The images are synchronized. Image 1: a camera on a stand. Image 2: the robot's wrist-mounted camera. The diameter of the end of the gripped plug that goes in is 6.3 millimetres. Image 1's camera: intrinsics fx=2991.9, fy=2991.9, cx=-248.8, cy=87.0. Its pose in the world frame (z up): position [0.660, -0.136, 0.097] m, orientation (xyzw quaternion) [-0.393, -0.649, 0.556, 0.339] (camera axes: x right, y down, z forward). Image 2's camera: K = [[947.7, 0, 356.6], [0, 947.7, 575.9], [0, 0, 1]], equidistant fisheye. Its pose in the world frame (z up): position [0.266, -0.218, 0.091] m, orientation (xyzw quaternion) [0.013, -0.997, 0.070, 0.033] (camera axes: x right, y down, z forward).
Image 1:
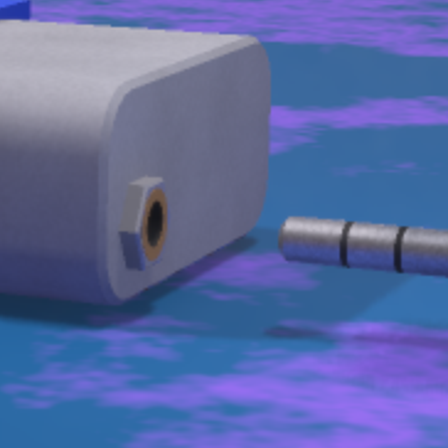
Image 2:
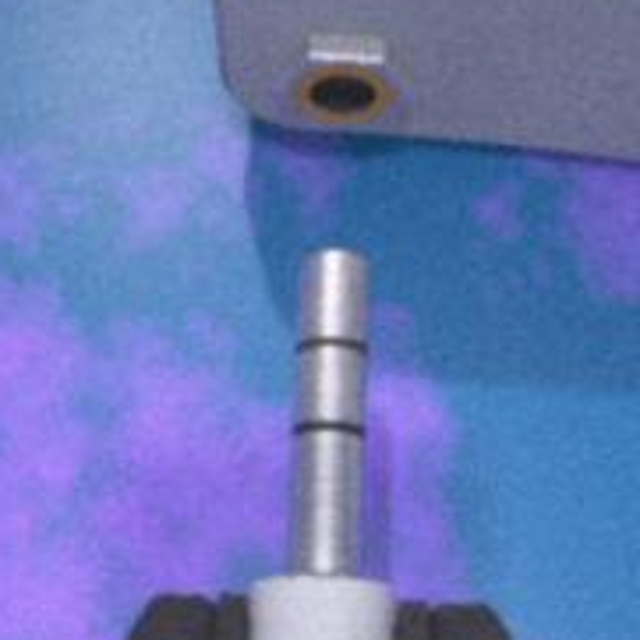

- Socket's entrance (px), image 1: (154, 224)
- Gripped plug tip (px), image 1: (283, 238)
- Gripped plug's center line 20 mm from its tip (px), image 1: (425, 251)
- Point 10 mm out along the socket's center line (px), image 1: (222, 231)
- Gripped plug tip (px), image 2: (335, 259)
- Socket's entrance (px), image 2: (342, 95)
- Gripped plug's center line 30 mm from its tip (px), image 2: (323, 587)
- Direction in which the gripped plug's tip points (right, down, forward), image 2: [0.03, -0.99, 0.14]
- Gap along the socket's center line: 18.8 mm
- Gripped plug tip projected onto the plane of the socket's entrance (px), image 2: (342, 96)
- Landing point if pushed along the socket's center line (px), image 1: (154, 225)

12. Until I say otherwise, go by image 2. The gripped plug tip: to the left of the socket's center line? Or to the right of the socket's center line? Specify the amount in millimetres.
0.0 mm

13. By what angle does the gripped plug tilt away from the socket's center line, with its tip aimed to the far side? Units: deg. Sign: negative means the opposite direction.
0

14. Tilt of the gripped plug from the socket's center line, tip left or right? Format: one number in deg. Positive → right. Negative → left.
0
